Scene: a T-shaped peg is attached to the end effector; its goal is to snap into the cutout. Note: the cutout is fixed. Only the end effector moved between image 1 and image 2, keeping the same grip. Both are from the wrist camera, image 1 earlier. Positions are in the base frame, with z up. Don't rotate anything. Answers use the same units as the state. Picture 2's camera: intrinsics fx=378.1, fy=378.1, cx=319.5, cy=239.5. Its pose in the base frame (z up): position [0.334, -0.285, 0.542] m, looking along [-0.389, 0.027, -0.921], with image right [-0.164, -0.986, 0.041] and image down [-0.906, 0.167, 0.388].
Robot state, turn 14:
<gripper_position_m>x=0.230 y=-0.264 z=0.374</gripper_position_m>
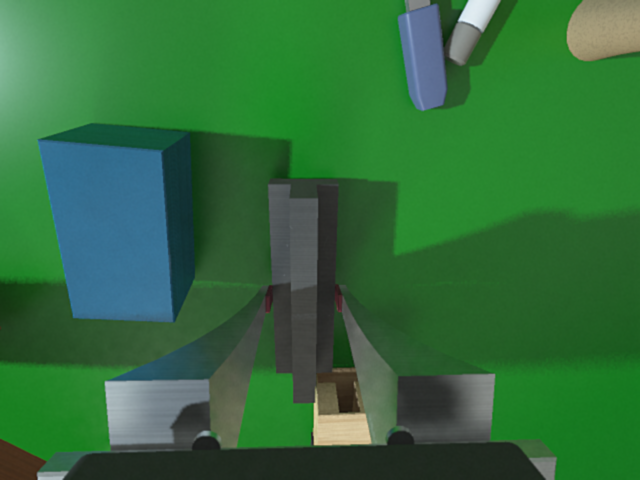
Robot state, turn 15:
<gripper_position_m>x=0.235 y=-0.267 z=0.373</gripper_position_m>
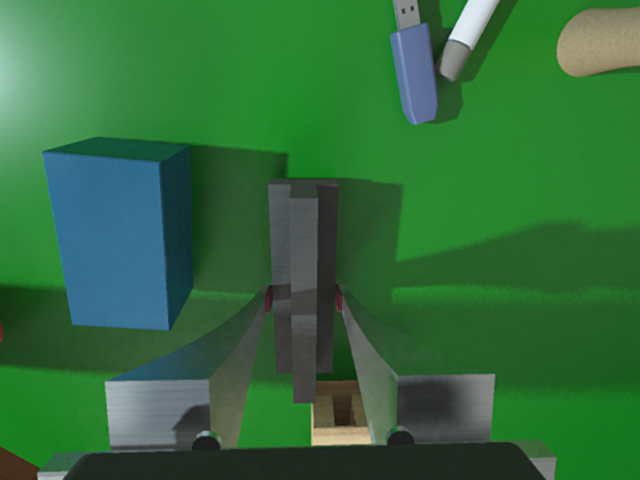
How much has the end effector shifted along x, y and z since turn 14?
x=0.005 y=-0.003 z=-0.001
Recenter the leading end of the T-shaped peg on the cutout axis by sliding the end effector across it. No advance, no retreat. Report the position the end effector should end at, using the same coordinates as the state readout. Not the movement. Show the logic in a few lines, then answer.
Now at x=0.235 y=-0.267 z=0.373
Move by x=-0.004 y=-0.021 z=0.000
x: 0.235 - 0.004 = 0.231
y: -0.267 - 0.021 = -0.288
z: 0.373 + 0.000 = 0.373
Answer: x=0.231 y=-0.288 z=0.373
